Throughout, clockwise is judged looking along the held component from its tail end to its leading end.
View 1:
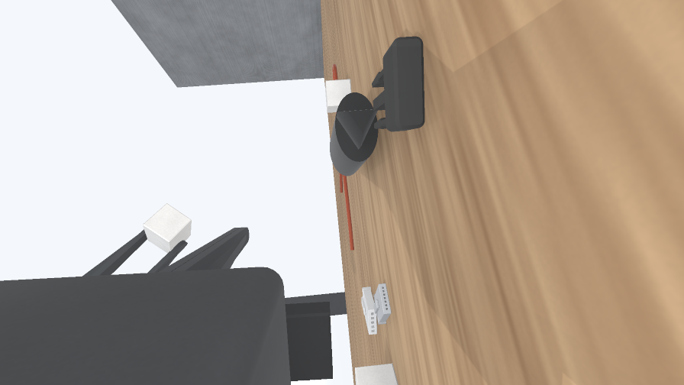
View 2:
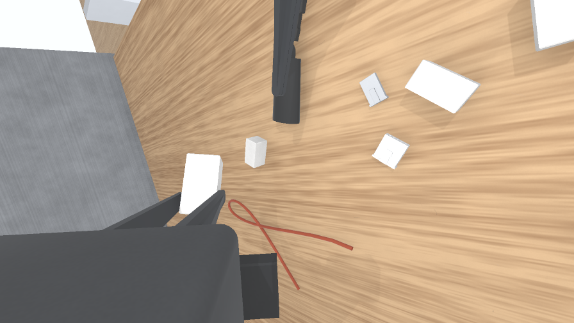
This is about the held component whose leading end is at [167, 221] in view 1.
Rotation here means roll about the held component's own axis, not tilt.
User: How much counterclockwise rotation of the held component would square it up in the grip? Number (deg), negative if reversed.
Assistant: 8

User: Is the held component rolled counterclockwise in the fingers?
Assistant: no
